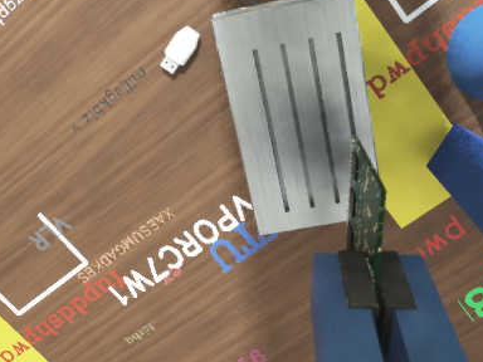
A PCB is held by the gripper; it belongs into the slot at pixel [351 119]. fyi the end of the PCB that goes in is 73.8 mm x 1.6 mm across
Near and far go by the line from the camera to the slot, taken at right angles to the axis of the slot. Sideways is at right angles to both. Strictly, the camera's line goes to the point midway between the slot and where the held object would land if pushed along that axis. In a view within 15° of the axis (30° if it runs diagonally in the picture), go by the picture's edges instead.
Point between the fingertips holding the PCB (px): (364, 280)

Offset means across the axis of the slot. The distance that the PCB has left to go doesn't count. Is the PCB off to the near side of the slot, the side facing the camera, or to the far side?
far
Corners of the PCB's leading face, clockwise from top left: (351, 137), (356, 138), (345, 298), (341, 298)

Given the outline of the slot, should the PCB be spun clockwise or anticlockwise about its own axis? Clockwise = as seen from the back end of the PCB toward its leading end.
Anticlockwise

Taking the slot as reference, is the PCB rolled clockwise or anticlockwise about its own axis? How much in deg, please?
Clockwise, 12°
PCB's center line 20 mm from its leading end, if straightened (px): (355, 245)

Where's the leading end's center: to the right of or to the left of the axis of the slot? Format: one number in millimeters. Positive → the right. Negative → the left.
-17.0

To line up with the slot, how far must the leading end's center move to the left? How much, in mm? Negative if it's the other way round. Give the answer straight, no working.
-17.0
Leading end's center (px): (348, 222)
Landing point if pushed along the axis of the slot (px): (341, 199)
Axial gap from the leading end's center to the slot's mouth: 25.0 mm
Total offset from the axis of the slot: 36.7 mm
